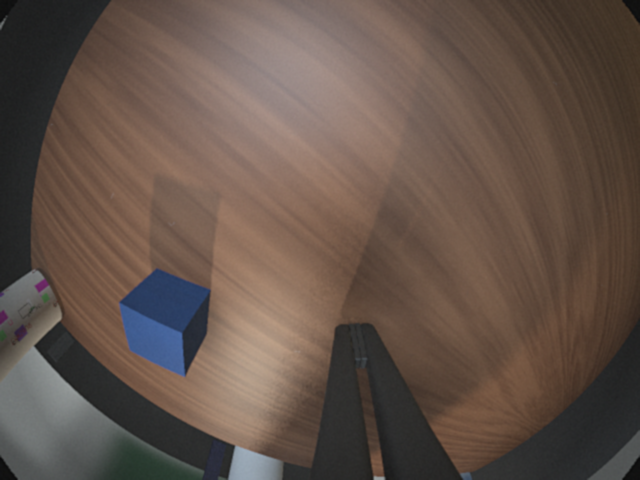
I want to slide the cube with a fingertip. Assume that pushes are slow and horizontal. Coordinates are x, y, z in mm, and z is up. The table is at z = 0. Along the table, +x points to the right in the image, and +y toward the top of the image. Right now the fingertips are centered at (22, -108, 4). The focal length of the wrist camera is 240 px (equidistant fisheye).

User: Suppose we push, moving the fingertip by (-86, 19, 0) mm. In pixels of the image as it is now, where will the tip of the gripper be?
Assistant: (178, 289)

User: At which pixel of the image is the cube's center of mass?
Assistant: (167, 321)

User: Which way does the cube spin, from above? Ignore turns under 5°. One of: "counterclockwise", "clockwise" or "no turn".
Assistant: counterclockwise
